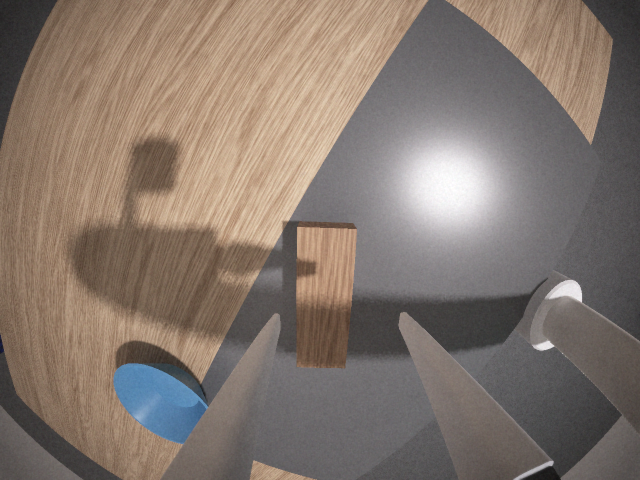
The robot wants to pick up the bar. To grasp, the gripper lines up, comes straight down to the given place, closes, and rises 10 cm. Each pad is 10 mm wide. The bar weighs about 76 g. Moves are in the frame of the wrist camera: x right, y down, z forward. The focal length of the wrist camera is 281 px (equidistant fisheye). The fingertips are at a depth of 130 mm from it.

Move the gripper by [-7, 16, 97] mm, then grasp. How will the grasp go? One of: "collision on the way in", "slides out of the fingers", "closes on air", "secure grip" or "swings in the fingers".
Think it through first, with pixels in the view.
Open fingertips: [288, 306] and [358, 306]
Their height above the table: 11 mm
Way in: clear.
The fingers overlap it by 13 mm from their tips.
Width at the pads: 42 mm
Once gripped, the pads press on it head-on.
Weight: about 76 g
Center of mass: [323, 299], 7 mm horizontally from the middle of where it's gripped
The pads can hold that.
Answer: secure grip

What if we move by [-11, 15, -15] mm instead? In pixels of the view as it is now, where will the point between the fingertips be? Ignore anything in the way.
[317, 362]

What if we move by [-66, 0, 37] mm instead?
[230, 302]

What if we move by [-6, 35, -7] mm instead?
[328, 391]

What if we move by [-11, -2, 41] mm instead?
[318, 299]

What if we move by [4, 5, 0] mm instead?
[349, 330]

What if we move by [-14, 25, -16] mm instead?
[310, 383]

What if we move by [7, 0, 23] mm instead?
[350, 309]

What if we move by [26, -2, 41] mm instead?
[377, 298]
